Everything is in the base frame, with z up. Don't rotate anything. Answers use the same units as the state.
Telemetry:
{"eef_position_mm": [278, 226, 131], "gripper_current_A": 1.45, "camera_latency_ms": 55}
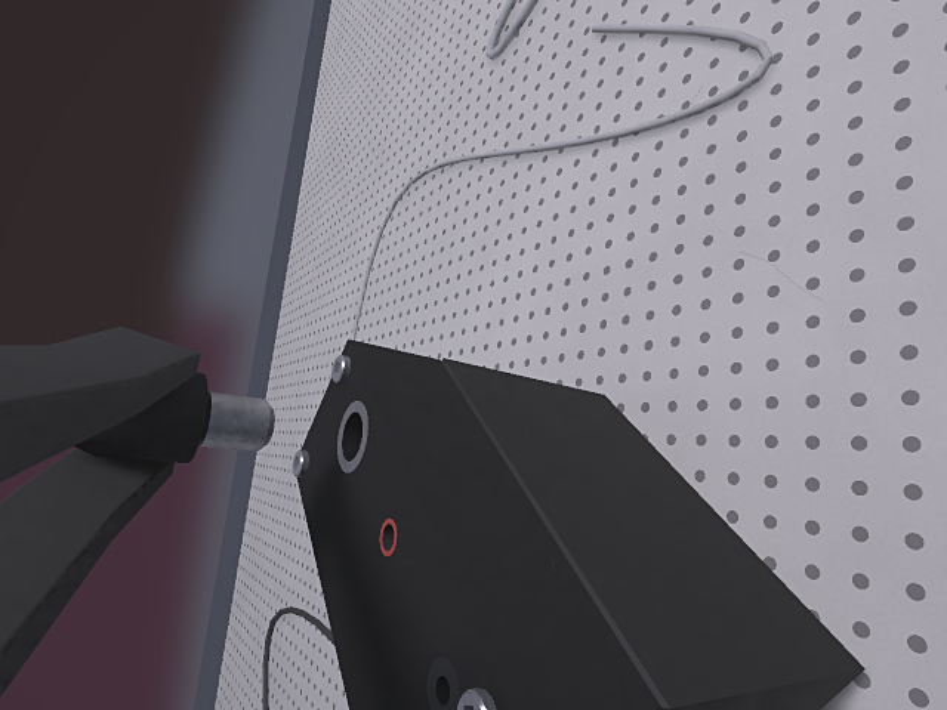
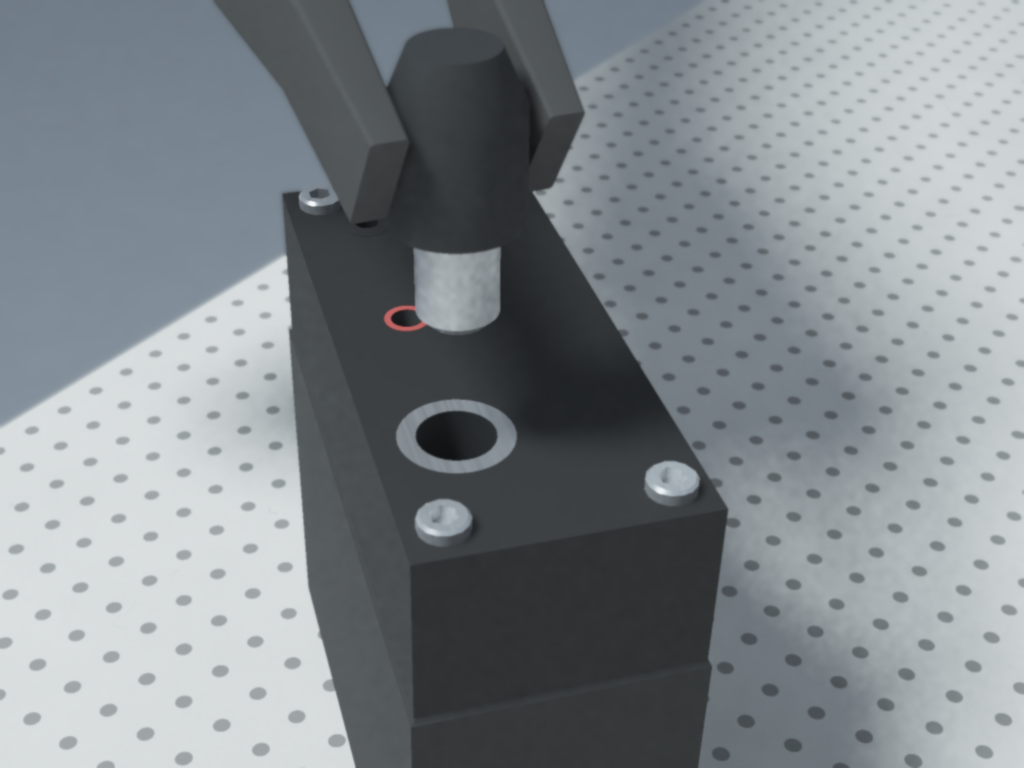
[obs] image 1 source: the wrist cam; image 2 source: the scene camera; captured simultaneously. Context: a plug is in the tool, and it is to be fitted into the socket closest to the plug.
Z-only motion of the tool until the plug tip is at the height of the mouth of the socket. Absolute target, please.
[278, 226, 113]
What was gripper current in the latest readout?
1.45 A
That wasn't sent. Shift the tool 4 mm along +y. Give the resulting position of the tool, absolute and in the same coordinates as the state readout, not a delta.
[278, 230, 131]
